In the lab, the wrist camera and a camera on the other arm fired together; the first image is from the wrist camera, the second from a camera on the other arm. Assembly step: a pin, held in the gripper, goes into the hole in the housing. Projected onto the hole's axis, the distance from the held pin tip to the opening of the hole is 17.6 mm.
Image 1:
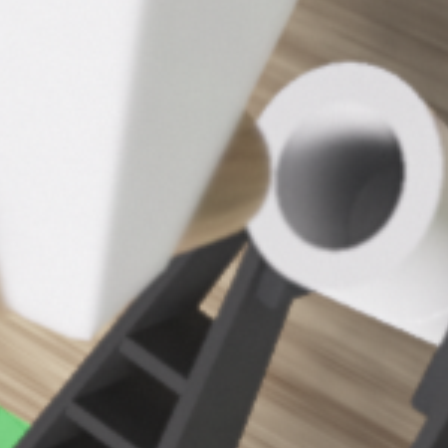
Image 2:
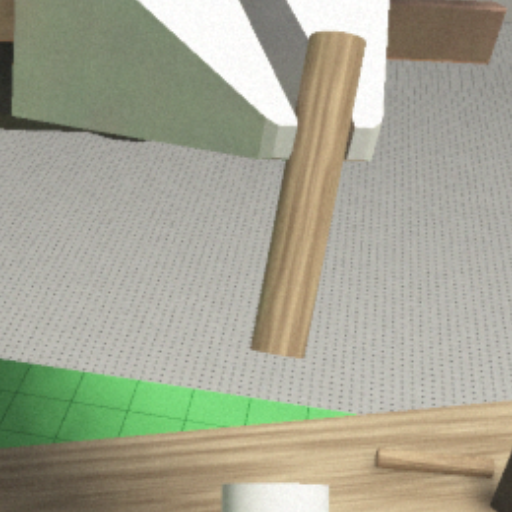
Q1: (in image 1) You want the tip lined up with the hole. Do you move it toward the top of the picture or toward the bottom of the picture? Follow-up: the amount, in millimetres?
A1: Up, 2.7 mm
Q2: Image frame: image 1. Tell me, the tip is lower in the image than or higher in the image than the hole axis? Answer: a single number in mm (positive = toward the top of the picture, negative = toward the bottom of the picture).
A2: -2.7
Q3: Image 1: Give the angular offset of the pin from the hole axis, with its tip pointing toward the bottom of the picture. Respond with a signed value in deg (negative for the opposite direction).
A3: -16
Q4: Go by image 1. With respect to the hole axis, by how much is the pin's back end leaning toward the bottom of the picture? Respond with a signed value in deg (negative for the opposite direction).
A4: 16
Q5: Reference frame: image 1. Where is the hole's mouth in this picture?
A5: (339, 178)
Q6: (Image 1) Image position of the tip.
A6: (214, 168)
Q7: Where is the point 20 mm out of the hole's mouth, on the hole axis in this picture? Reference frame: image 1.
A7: (236, 105)
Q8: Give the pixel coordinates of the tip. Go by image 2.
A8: (276, 353)
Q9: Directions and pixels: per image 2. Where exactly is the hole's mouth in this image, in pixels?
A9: (274, 484)
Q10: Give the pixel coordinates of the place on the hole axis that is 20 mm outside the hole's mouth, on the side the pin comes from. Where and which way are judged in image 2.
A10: (275, 341)
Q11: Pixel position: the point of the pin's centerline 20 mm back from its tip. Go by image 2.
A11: (305, 204)
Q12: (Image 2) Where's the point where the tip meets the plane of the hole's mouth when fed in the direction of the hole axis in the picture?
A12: (275, 484)
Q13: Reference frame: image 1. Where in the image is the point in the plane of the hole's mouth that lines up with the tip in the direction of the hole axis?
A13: (306, 221)
